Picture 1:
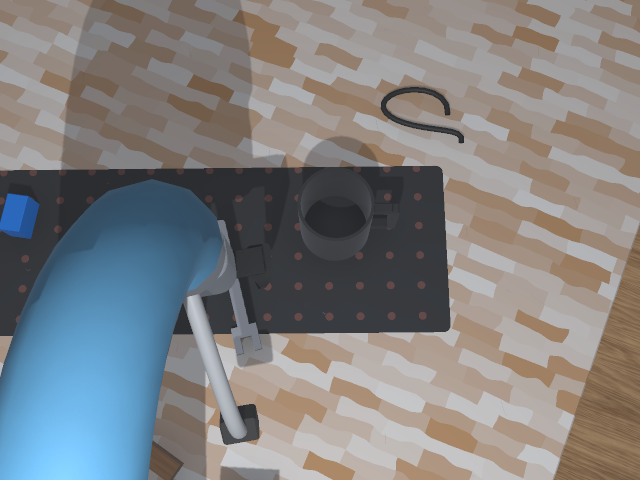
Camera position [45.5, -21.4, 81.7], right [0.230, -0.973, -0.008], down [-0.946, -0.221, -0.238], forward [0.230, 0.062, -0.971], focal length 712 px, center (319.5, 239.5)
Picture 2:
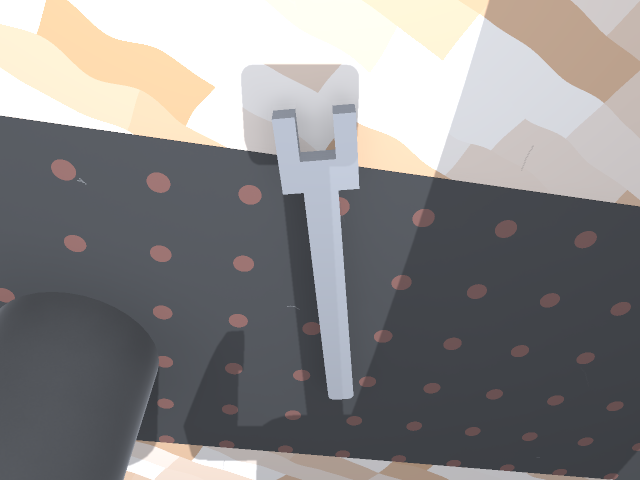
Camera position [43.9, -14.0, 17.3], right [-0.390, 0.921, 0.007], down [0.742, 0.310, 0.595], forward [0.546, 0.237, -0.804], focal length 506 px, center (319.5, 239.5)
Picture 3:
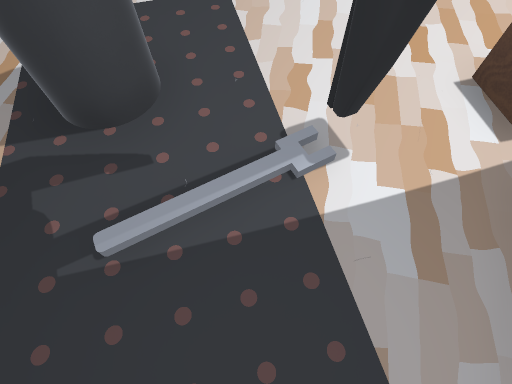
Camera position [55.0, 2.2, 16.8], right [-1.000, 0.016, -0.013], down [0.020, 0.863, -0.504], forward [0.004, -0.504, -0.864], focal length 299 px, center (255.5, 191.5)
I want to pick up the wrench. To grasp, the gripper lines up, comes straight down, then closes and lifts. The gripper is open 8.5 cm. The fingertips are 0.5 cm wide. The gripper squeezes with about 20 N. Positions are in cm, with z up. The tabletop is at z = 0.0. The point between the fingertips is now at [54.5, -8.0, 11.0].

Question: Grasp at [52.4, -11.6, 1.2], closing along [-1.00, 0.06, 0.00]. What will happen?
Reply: The fingers miss it, and close on air.
